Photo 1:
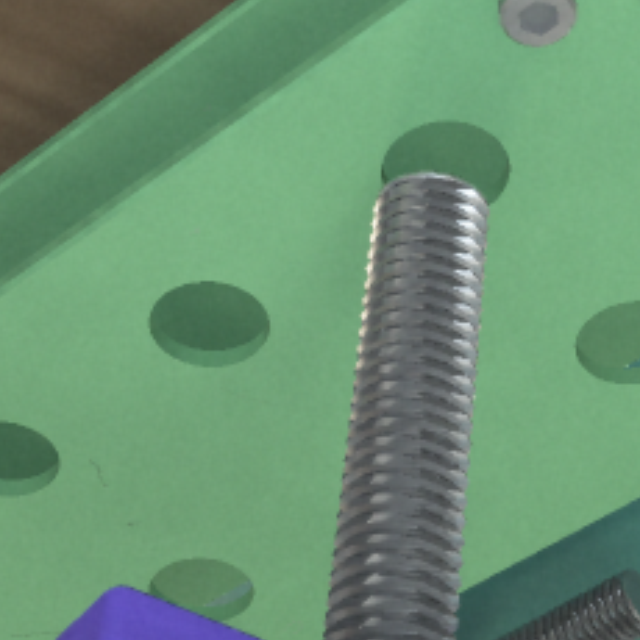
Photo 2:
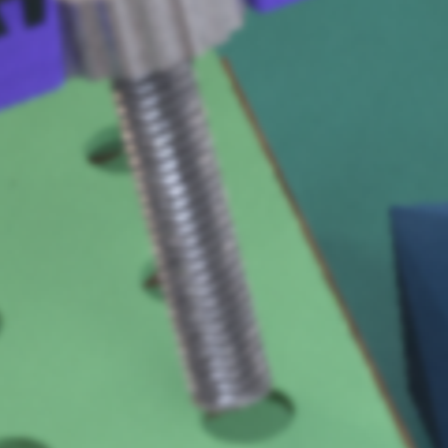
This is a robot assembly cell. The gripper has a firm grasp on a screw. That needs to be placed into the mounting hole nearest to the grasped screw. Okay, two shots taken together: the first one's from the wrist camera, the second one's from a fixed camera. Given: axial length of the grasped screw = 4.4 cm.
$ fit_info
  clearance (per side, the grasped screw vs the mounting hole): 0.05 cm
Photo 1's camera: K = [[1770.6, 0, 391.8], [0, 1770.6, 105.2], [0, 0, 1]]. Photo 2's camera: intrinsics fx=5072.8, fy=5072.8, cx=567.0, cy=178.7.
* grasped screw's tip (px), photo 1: [432, 202]
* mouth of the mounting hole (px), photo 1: [445, 171]
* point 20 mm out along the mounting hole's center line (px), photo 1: [460, 386]
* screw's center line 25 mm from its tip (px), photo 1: [399, 539]
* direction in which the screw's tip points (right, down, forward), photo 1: [0.09, -0.77, 0.63]
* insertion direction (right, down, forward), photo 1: [-0.02, -0.62, 0.79]
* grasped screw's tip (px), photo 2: [232, 393]
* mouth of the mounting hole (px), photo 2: [246, 413]
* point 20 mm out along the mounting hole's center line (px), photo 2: [231, 238]
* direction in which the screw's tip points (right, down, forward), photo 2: [0.20, 0.89, 0.41]
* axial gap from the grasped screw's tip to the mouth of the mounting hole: 1.2 mm
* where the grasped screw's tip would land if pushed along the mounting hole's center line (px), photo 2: [233, 404]
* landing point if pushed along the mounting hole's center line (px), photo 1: [432, 190]
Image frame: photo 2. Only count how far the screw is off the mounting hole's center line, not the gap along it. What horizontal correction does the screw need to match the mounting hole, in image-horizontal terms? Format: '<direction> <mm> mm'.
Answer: right 1.1 mm
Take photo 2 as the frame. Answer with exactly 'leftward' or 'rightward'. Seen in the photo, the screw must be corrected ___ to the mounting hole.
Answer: rightward
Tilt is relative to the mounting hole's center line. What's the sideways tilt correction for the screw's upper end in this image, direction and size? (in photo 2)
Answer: Right, 8°
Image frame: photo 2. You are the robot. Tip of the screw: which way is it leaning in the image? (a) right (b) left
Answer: a
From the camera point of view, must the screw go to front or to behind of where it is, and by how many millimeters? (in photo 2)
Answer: To front, 1.6 mm
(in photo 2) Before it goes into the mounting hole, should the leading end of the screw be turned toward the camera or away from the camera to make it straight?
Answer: away
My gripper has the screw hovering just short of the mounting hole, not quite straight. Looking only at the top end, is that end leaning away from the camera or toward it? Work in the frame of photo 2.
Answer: Away from the camera.
